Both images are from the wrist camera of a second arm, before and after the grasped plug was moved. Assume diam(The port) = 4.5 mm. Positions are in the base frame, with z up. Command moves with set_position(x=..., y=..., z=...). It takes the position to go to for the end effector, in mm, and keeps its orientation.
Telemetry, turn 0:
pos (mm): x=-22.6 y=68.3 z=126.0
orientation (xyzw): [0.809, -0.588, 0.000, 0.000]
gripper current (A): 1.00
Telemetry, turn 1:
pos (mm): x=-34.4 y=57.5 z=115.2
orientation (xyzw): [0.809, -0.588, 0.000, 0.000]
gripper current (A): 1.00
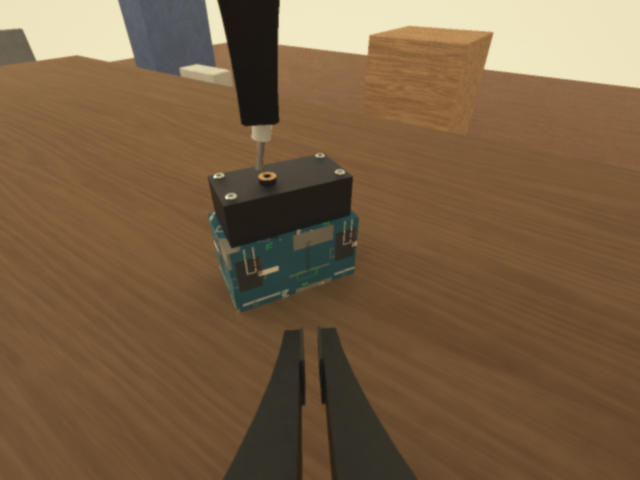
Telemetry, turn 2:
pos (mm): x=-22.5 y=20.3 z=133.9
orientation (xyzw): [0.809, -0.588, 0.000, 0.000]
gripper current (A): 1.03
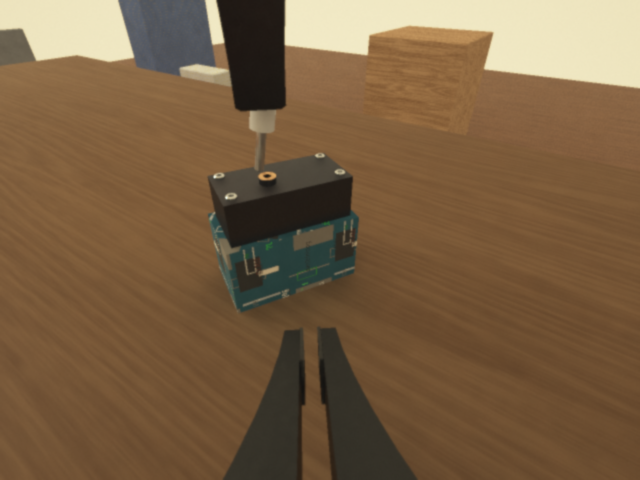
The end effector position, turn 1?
x=-34.4 y=57.5 z=115.2

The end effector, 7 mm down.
set_position(x=-22.5, y=20.3, z=126.9)
